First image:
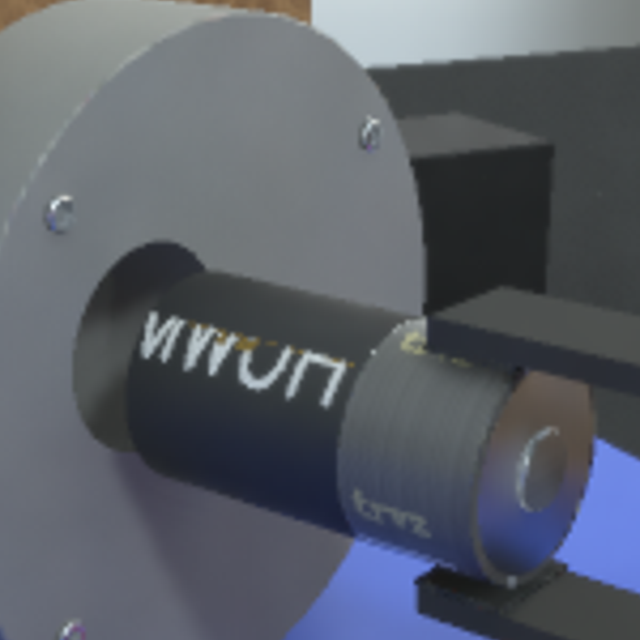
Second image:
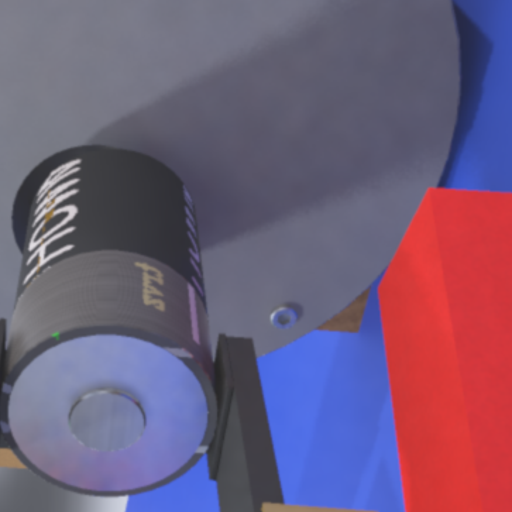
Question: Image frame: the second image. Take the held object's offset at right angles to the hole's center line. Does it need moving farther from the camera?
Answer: Yes.
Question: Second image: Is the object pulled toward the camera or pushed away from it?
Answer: pulled
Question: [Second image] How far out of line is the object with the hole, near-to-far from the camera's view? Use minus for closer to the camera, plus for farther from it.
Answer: -3 mm
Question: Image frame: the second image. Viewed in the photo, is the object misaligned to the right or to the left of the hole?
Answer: Right
